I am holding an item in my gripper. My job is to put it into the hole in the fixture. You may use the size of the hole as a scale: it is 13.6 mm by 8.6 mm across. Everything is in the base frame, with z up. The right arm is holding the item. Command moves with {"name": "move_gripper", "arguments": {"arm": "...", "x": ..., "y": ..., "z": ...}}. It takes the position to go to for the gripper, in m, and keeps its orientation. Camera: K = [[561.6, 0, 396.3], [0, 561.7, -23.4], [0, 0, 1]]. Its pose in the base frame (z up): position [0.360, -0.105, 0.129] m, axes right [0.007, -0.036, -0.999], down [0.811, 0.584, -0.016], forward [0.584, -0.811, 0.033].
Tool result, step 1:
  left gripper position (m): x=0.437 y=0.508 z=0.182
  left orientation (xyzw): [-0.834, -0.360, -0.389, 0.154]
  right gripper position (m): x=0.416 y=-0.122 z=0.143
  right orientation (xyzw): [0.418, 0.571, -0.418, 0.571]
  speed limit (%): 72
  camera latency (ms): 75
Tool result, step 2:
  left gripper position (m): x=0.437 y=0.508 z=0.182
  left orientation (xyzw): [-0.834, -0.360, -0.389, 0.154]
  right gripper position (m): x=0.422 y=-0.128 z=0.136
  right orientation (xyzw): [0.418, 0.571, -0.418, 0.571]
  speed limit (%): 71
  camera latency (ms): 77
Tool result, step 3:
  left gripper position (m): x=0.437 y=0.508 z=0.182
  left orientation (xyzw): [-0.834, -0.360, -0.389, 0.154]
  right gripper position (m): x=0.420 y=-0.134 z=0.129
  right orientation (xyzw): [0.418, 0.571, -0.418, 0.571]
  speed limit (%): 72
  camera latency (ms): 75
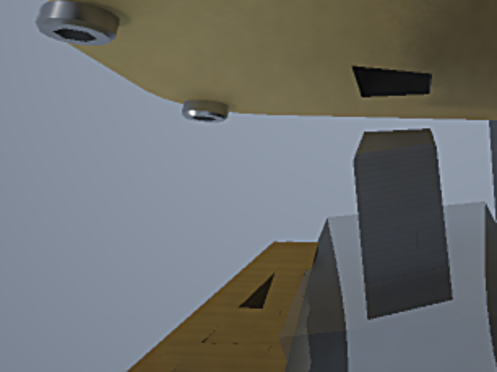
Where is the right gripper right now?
x=0.420 y=-0.134 z=0.129
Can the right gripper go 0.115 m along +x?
{"name": "move_gripper", "arguments": {"arm": "right", "x": 0.535, "y": -0.134, "z": 0.129}}
